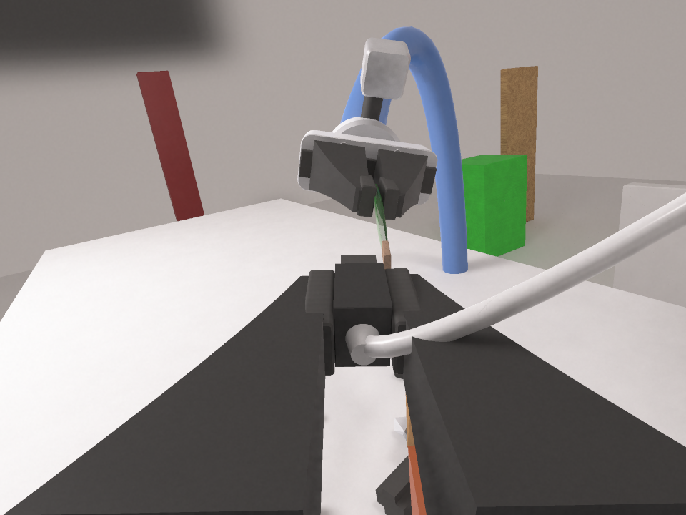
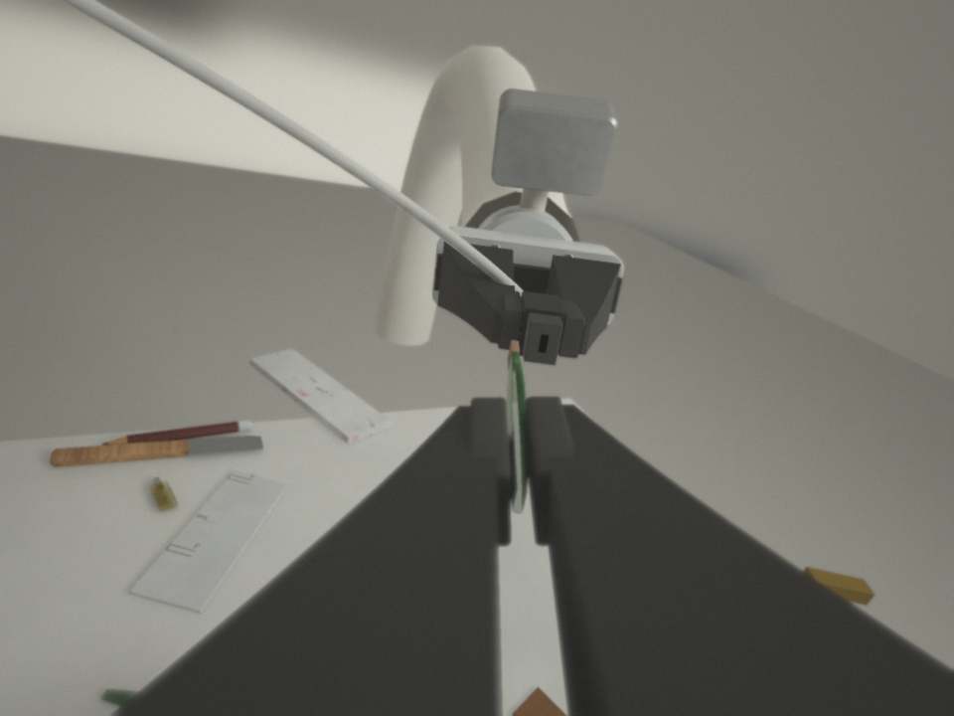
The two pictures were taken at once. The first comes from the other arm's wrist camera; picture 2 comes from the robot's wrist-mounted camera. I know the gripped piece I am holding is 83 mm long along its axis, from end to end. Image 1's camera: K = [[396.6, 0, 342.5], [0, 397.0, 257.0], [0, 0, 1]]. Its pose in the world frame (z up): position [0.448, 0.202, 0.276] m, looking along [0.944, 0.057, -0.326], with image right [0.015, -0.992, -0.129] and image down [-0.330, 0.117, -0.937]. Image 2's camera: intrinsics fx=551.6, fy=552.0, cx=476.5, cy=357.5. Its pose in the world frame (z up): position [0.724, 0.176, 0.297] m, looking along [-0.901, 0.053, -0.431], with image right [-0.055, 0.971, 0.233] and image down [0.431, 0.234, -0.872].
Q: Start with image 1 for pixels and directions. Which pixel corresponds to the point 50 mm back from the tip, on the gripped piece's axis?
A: x=379, y=210

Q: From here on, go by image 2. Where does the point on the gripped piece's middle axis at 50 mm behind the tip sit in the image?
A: x=516, y=416

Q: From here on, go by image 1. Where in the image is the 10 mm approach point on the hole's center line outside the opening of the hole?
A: x=357, y=261

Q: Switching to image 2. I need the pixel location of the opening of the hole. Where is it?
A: x=543, y=343

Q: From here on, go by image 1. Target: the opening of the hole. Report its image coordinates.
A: x=358, y=274

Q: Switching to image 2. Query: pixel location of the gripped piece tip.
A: x=513, y=349

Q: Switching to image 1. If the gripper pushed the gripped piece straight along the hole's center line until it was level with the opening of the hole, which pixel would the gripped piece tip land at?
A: x=390, y=275

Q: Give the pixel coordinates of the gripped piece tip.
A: x=387, y=263

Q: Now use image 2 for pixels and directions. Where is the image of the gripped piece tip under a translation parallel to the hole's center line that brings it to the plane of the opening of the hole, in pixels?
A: x=512, y=340

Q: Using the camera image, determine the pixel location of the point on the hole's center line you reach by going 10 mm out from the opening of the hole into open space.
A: x=546, y=354

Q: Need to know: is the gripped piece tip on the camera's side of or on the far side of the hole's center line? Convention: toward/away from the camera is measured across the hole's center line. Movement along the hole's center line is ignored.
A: camera's side

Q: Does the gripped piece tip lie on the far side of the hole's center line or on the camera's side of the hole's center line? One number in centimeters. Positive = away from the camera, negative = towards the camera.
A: -0.3

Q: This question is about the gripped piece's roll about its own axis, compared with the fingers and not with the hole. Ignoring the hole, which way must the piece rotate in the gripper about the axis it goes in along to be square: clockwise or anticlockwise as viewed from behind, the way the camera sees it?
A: anticlockwise

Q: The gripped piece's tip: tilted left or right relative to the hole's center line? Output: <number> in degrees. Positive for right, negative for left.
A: 0

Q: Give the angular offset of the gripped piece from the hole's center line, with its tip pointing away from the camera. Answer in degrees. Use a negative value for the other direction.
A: +3

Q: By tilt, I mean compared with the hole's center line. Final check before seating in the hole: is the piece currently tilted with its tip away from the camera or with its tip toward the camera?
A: It is tilted with its tip 3° away from the camera.

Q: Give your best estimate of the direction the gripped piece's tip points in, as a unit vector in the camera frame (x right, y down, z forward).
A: [0.05, -0.31, 0.95]

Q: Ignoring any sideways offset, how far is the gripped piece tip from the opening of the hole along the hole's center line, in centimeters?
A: 0.9 cm

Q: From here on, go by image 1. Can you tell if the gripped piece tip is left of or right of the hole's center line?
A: right

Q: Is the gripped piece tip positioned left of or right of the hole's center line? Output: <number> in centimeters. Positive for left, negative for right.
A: -1.0
